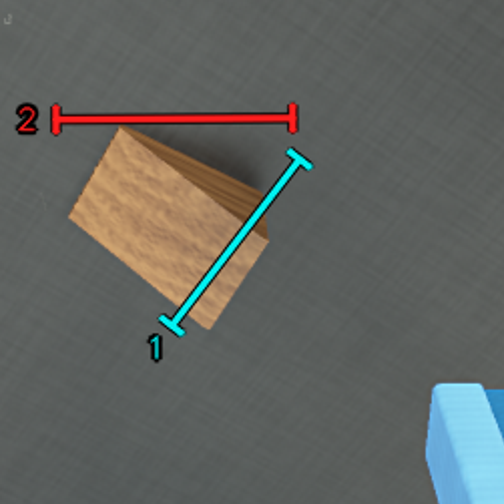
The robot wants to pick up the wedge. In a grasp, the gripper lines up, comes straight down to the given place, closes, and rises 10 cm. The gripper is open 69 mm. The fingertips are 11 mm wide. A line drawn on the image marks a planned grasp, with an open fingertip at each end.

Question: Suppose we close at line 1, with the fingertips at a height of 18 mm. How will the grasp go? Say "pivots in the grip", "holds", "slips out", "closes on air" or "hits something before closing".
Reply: holds
